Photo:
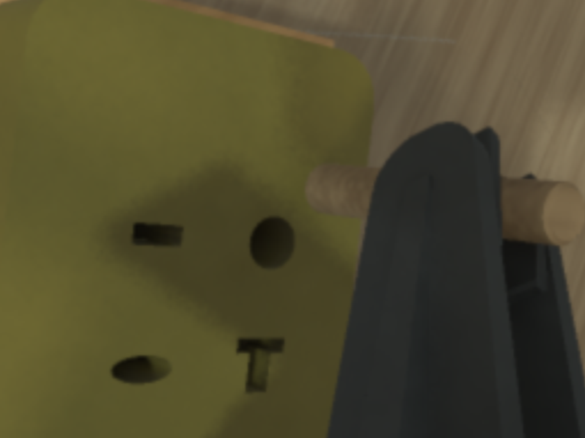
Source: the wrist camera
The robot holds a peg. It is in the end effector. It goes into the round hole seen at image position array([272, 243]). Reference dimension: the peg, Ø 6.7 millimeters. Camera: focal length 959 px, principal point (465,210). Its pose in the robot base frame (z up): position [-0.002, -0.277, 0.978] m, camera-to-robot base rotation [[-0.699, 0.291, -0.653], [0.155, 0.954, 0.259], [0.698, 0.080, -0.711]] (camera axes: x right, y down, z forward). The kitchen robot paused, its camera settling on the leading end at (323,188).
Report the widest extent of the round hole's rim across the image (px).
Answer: 54 px
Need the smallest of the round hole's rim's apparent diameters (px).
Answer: 45 px
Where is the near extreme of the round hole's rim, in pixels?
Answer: (249,240)
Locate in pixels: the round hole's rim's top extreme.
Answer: (276,216)
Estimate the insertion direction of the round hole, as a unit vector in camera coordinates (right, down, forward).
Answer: [-0.70, -0.08, 0.71]
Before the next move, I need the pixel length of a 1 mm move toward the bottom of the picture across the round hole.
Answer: 7.6
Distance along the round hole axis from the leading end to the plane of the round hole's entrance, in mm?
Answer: 3 mm
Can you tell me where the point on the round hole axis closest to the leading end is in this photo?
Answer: (285,245)
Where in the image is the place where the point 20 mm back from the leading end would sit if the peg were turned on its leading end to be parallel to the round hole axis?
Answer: (423,199)
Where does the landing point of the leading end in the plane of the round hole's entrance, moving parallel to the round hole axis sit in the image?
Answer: (310,187)
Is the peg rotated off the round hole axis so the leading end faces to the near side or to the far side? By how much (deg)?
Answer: 0°
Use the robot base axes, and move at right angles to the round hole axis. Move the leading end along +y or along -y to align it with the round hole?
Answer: +y
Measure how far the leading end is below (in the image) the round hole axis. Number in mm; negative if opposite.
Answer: -8
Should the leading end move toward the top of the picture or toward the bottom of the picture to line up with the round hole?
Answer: down
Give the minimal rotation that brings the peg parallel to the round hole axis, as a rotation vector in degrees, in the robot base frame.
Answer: [0, 0, 0]
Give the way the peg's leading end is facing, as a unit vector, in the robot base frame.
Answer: [0.00, 0.00, -1.00]
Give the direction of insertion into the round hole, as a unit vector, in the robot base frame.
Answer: [0.00, 0.00, -1.00]
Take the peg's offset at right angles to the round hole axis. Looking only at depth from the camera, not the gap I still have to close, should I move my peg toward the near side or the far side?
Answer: Toward the near side.
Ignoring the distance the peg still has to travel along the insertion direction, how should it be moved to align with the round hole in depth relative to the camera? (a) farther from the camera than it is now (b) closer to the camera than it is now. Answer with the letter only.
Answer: b
